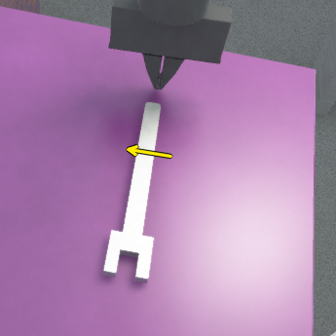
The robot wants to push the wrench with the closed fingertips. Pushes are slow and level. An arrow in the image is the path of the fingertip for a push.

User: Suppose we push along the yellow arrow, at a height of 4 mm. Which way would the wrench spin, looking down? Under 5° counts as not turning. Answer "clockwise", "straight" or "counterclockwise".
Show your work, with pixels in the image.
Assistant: The push goes from (170, 156) to (128, 149).
In the image, it goes mostly left.
The center of mass is at (139, 188).
The push's line passes above the center of mass.
Pushing left, above the center of mass, turns it counterclockwise.
Answer: counterclockwise
